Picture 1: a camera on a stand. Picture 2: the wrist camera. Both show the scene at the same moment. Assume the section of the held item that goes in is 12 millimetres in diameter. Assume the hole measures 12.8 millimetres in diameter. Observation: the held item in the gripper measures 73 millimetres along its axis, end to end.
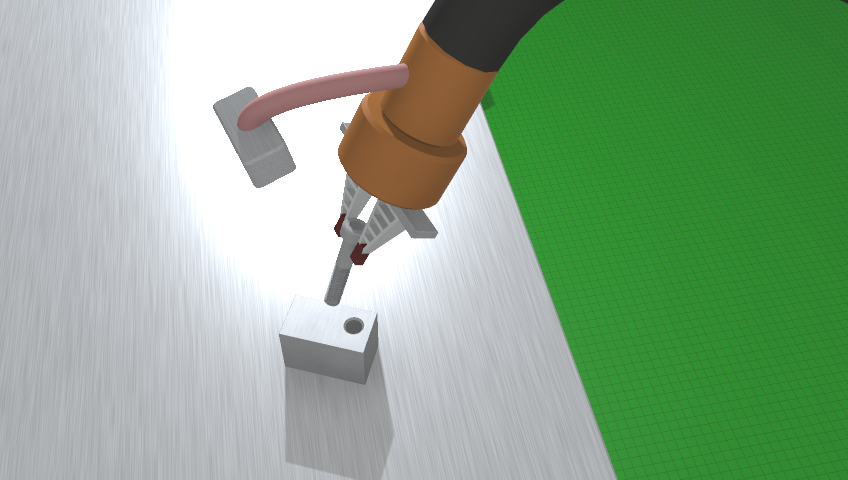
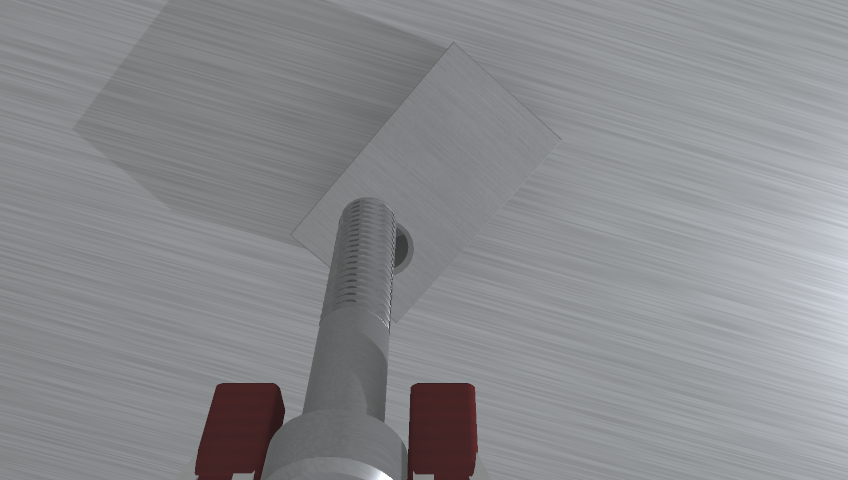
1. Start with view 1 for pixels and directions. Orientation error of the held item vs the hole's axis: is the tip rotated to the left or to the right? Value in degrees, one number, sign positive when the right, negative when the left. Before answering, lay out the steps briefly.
Tip at (331, 300)
50 mm back along its center line: (348, 250)
If it were straight, that would be at (327, 257)
The difference has a component of 21.5 px to the right
At about 1.47 px/mm, that's 21.5 / 1.47 = 14.6 mm
Its tail end leans asin(14.6 / 50) = 17° that way, so its tip points to the left
Answer: -17
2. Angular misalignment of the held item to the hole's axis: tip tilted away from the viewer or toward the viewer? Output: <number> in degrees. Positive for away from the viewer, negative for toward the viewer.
-8
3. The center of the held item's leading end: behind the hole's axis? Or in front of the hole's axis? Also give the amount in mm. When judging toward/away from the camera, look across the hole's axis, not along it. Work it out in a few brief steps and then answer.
View 1: tip at (331, 300), hole at (353, 325)
View 2: tip at (368, 220), hole at (384, 248)
Let g be the gap along the axis, d the offset away from view 1's camera, and s the offset to the right in view 1
s ≈ -14.8 mm
In view 1 it looks 19.2 mm out along the axis: 0.56 g + 0.83 d + 0.02 s = 19.2
In view 2 it looks -5.0 mm across the axis (right is positive): 1.0 d - 0.01 s = -5.0
Solving: g = 42.4 mm, d = -5.1 mm
Answer: In front, 5.1 mm
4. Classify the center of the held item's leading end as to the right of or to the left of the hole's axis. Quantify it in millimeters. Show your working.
Tip at (331, 300), hole at (353, 325)
Gap along the axis ≈ 42.0 mm
Pushed straight in, it lands at (334, 333)
Its miss has a component of 19.5 px to the left
Scale that way ≈ 1.32 px/mm
Offset = 19.5 / 1.32 = 14.8 mm
Answer: Left, 14.8 mm
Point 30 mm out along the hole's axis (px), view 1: (352, 302)
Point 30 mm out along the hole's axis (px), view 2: (374, 277)
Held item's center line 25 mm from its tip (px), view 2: (359, 289)
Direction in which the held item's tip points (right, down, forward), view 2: [-0.01, -0.51, 0.86]
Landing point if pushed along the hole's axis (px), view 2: (383, 191)
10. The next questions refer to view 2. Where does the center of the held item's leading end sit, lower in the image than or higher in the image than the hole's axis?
Higher
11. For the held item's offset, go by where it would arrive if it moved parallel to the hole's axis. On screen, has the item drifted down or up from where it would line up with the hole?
Up
